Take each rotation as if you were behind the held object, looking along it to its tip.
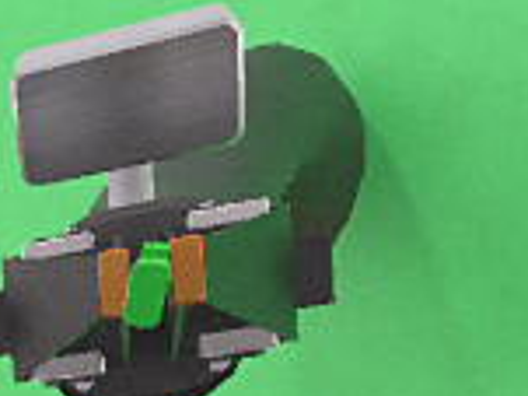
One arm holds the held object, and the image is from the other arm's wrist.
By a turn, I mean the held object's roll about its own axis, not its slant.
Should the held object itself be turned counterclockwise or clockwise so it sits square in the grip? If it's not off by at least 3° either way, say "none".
clockwise
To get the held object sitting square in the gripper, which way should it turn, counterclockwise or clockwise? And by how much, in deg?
clockwise, 16°
